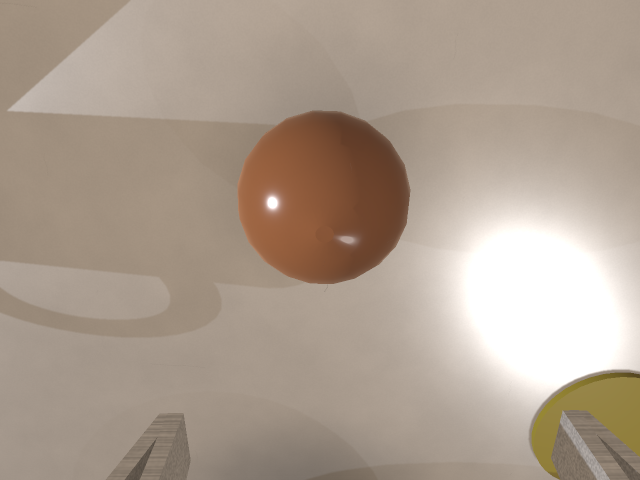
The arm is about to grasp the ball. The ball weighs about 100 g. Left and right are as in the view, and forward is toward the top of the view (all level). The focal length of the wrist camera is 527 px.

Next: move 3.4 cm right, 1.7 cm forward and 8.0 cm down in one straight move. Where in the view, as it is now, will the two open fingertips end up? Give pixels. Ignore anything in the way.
(343, 206) and (569, 204)

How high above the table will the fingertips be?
7.9 cm

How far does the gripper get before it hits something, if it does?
All the way
